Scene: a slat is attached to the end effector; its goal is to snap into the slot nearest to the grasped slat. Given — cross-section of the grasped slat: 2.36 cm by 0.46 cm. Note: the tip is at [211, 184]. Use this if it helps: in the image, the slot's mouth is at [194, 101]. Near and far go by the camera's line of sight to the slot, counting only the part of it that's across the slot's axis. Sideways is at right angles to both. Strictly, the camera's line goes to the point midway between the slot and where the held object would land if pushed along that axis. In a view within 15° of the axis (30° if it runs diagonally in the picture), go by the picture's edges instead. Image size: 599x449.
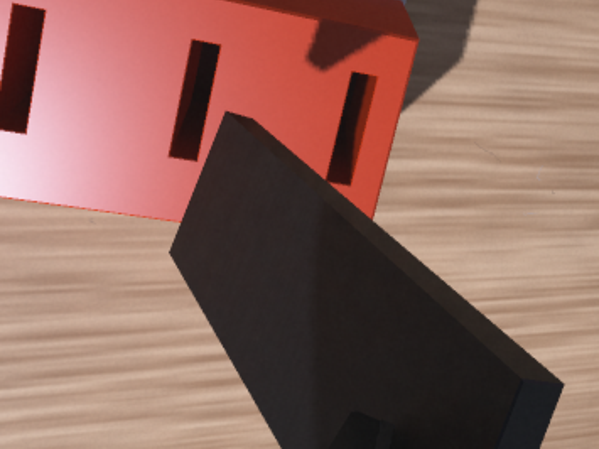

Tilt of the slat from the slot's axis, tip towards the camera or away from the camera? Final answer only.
away
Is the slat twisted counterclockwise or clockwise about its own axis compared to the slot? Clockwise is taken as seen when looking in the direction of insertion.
clockwise
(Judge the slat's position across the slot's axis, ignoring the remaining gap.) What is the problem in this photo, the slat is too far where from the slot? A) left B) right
B
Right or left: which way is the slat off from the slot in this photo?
It's off to the right.
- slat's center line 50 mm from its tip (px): [323, 321]
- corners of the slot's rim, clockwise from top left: [192, 39], [220, 45], [196, 160], [169, 156]
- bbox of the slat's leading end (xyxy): [168, 110, 252, 257]
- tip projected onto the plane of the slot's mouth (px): [231, 106]
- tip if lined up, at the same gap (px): [165, 178]
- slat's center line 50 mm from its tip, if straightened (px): [161, 377]
